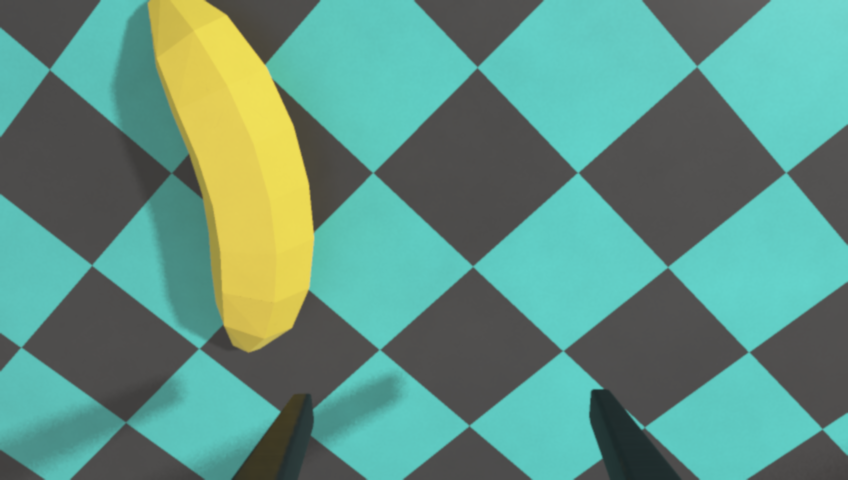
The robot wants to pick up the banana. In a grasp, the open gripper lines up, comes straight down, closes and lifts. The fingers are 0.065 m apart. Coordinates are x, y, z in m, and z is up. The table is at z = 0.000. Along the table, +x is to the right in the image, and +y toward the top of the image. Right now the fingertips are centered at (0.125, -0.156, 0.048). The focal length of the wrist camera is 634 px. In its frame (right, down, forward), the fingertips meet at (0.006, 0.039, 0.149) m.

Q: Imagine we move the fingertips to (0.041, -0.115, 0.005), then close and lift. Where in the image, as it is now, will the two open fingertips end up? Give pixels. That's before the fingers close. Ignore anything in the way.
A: (32, 189) and (263, 183)

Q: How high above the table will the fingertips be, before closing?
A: 0.005 m

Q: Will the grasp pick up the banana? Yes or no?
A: No

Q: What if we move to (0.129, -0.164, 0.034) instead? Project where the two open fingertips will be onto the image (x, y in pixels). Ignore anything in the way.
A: (339, 400) and (589, 397)

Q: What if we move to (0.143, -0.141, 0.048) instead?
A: (385, 355) and (674, 350)

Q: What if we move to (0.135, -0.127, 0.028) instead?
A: (359, 262) and (622, 256)
